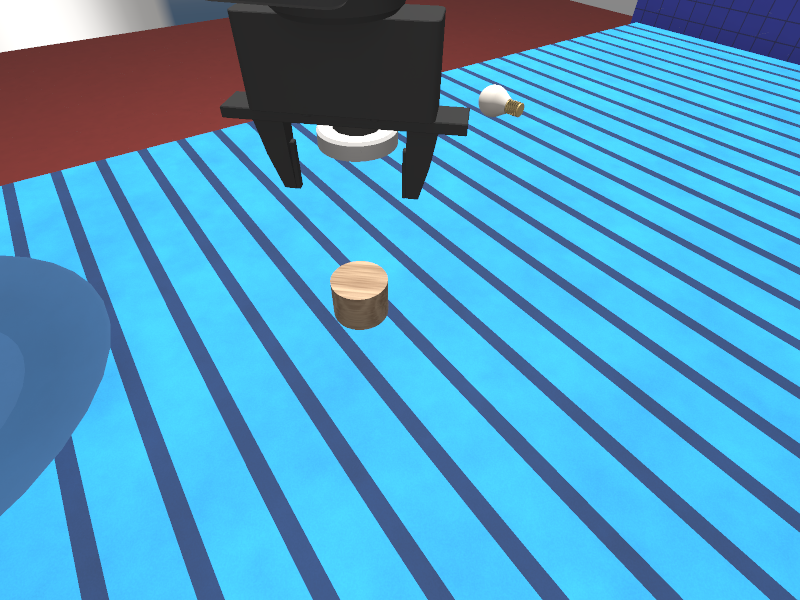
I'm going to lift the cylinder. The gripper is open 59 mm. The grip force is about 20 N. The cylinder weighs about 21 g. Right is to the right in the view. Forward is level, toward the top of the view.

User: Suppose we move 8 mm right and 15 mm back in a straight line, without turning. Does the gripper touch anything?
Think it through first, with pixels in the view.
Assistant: Path of the gripper's tip: (351, 191) to (364, 206)
Height above the table: 96 mm to 96 mm
Nothing is in the way.
Answer: No.
